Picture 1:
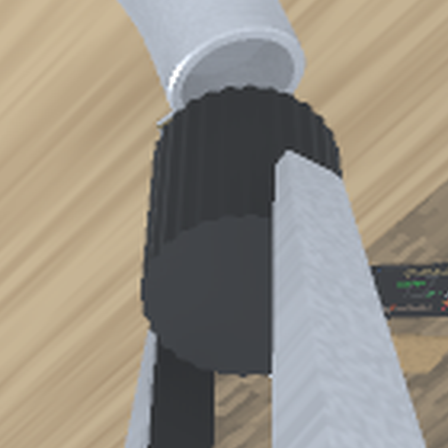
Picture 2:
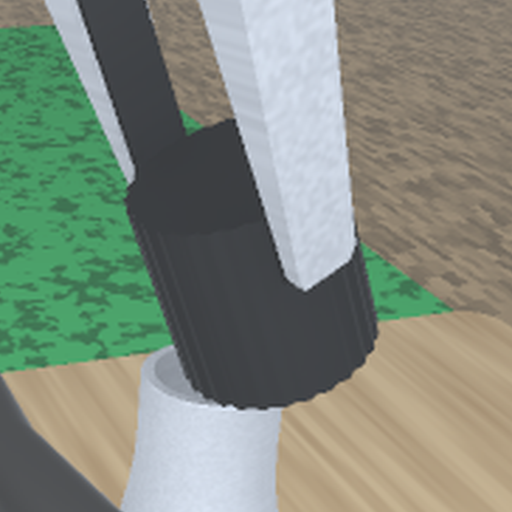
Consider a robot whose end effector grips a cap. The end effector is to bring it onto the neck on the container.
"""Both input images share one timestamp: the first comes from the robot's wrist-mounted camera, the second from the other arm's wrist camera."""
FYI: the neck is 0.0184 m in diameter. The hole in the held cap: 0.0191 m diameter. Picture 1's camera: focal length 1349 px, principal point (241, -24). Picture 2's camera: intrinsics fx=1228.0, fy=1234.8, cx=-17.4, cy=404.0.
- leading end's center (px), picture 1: (246, 163)
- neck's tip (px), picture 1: (238, 81)
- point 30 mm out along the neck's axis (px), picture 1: (319, 271)
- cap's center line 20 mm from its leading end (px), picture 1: (247, 268)
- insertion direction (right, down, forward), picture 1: [-0.31, -0.65, 0.70]
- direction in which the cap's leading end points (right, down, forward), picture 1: [0.00, -0.48, 0.87]
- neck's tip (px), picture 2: (212, 371)
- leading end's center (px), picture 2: (278, 343)
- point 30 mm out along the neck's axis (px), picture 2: (234, 143)
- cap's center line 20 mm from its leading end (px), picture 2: (238, 208)
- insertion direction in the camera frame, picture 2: [0.01, 0.87, 0.49]
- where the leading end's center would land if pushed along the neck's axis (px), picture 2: (272, 390)
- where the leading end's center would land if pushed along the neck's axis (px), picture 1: (231, 126)

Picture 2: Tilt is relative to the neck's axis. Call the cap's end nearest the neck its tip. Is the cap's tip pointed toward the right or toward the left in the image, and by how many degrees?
Toward the right, 18.4°

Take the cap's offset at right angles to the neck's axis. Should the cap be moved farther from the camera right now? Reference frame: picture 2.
Yes

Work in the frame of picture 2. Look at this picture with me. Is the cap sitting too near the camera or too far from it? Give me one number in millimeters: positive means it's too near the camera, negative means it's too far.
+3 mm

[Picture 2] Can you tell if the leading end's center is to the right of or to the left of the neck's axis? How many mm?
right, 8 mm

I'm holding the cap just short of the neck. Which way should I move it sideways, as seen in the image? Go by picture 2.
Left.

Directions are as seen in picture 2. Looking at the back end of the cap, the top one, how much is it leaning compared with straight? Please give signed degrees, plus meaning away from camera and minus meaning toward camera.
-13.2°

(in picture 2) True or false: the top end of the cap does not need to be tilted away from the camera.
False

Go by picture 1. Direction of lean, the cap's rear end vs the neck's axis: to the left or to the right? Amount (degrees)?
left, 13.0 degrees

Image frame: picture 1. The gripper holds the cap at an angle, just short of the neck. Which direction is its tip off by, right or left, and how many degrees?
Right, 13.0 degrees
